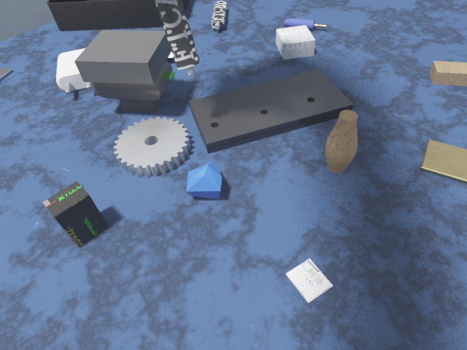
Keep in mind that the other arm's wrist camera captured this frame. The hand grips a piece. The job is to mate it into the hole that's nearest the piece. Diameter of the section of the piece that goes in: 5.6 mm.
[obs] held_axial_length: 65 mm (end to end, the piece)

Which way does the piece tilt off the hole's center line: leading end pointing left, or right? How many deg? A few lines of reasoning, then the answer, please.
Leading end at (191, 73)
30 mm back along its center line: (177, 28)
If it were straight, that would be at (183, 30)
The difference has a component of 6.7 px left
At about 1.59 px/mm, that's 6.7 / 1.59 = 4.2 mm
Its tail end leans asin(4.2 / 30) = 8° that way, so its leading end points right
Answer: right, 8 degrees

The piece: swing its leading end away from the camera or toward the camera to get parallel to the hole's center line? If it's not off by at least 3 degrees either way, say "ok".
away

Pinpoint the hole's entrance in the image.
(214, 124)

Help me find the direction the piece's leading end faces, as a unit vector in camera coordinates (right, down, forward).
[0.24, 0.81, 0.54]

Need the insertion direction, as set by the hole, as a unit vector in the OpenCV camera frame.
[0.07, 0.67, 0.74]

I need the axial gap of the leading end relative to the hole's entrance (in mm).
46.3 mm

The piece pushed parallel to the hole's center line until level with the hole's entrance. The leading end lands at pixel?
(200, 125)
